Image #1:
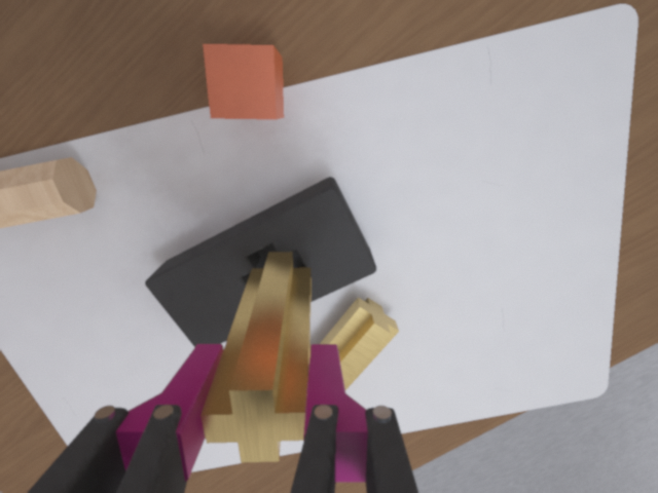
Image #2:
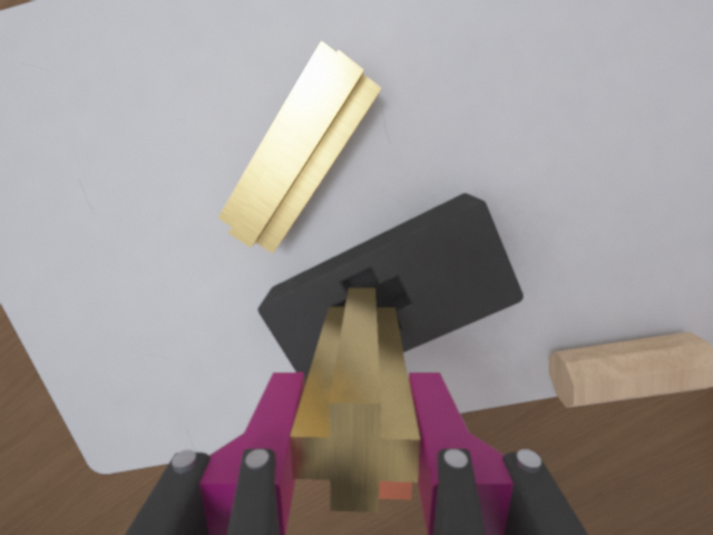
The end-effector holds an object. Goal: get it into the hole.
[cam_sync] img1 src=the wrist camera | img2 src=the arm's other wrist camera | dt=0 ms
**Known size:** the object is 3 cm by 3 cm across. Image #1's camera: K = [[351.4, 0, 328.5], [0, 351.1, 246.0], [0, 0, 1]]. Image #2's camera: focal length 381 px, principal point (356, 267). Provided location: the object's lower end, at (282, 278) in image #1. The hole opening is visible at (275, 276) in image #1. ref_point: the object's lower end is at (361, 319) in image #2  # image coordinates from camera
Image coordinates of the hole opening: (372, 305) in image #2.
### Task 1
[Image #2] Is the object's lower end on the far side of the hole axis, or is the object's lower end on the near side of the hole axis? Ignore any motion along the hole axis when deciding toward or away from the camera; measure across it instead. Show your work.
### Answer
Image #2: tip at (361, 319), hole at (372, 305)
Image #1: tip at (282, 278), hole at (275, 276)
Let g be the gap along the axis, d the offset away from image #2's camera, and s the offset to the right in image #2
s ≈ -4.9 mm
In image #2 it looks 6.0 mm out along the axis: 0.39 g + 0.92 d + 0.03 s = 6.0
In image #1 it looks -0.1 mm out along the axis: 0.46 g - 0.85 d + 0.27 s = -0.1
Solving: g = 8.4 mm, d = 3.1 mm
Final answer: far side
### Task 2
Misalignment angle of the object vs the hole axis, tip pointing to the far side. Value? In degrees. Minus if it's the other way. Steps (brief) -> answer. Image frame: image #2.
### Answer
If it were straight, the object would be seen about 25° from end-on
It's seen about 22° from end-on
Its back end leans 25 - 22 = 3° to the near side, so its tip points to the far side
Final answer: 3
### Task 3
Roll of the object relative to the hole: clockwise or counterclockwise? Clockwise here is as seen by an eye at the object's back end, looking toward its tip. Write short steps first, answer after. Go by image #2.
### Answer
Across its tip, its midline runs from (329, 319) to (394, 319)
Matched to the hole, that would run from (332, 332) to (391, 305)
So it's rolled about 27° clockwise
Final answer: clockwise
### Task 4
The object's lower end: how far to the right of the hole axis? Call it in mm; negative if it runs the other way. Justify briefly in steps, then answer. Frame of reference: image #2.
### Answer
Tip at (361, 319), hole at (372, 305)
Gap along the axis ≈ 8.4 mm
Pushed straight in, it lands at (361, 311)
Its miss has a component of 10.3 px left
Scale that way ≈ 2.09 px/mm
Offset = 10.3 / 2.09 = 4.9 mm
Final answer: -4.9
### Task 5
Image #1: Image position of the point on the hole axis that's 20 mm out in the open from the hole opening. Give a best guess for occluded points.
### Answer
(270, 294)
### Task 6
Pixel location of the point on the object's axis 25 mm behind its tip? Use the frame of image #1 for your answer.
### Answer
(277, 305)
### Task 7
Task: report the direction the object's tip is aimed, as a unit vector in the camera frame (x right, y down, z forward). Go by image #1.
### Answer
[-0.03, -0.42, 0.91]
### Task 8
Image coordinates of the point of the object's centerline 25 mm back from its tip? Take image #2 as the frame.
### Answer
(360, 343)
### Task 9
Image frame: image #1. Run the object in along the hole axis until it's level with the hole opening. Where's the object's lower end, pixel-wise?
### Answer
(283, 271)
